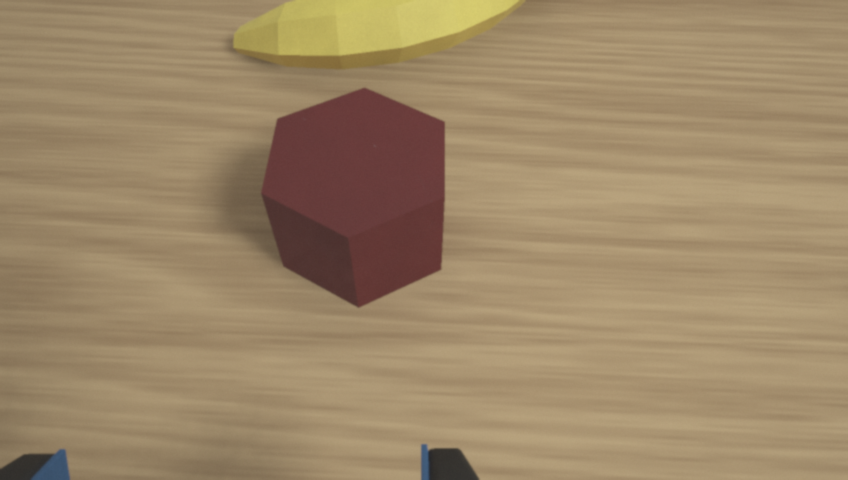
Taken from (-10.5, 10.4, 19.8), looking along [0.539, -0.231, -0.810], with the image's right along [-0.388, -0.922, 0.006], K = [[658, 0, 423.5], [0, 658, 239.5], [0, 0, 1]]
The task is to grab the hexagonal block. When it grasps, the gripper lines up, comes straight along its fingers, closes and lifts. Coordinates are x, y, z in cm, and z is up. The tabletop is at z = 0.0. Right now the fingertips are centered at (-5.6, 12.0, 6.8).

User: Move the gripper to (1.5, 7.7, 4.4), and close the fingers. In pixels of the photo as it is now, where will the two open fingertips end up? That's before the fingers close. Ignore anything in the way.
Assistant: (234, 214) and (463, 212)

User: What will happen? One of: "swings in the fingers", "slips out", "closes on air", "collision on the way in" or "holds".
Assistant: slips out
